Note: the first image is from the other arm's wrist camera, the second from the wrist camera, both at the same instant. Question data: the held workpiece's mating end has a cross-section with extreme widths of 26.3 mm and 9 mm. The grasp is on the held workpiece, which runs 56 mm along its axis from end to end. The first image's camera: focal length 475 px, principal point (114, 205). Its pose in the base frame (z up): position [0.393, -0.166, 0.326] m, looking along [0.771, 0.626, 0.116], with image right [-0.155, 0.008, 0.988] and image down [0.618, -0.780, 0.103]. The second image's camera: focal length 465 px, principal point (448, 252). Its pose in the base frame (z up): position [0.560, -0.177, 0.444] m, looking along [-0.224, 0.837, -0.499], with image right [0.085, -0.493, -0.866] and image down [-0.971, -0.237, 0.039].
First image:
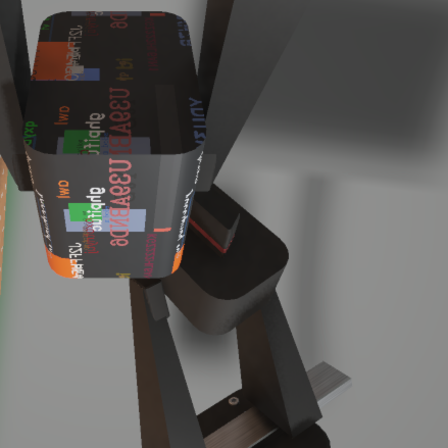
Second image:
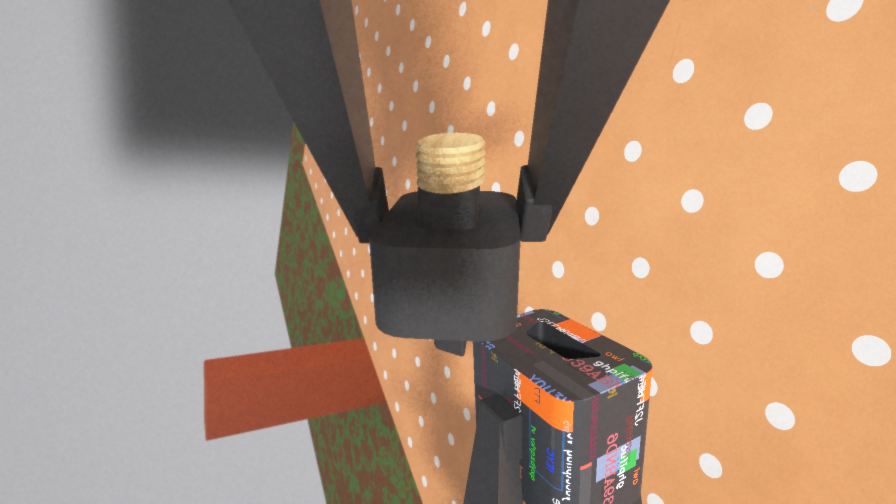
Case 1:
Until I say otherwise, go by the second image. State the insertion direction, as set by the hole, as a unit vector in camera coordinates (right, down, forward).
[0.05, 0.95, 0.30]
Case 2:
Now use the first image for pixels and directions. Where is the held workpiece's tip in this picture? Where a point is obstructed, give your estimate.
(210, 200)
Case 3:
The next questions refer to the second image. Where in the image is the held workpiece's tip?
(453, 332)
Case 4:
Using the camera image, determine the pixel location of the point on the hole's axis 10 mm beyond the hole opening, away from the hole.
(558, 312)
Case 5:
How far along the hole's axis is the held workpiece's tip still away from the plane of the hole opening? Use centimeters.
1.0 cm
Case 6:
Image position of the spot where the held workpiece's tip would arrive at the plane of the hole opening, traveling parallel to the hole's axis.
(454, 362)
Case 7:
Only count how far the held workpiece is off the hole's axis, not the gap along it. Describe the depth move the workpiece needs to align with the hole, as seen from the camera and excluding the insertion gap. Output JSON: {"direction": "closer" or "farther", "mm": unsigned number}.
{"direction": "farther", "mm": 14}
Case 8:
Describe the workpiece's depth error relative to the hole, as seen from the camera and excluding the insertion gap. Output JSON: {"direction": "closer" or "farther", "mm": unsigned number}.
{"direction": "closer", "mm": 14}
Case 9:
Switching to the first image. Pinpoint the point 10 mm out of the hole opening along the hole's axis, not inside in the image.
(104, 217)
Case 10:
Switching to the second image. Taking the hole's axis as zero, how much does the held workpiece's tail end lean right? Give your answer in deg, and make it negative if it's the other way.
2
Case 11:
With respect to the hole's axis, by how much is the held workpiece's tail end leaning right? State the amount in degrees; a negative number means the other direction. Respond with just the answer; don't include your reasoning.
2
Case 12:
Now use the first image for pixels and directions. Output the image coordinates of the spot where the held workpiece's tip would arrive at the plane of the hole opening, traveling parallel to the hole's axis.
(215, 179)
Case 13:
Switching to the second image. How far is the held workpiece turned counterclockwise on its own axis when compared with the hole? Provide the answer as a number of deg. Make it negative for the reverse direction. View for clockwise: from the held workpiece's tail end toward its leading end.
-35
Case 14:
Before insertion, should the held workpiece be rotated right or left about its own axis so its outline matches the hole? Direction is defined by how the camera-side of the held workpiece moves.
Right
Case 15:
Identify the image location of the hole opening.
(557, 341)
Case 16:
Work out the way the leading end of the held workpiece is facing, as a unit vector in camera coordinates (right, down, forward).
[0.01, 0.94, 0.35]
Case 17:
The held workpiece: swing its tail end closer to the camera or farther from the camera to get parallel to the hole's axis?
Farther
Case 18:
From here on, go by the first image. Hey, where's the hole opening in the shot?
(104, 197)
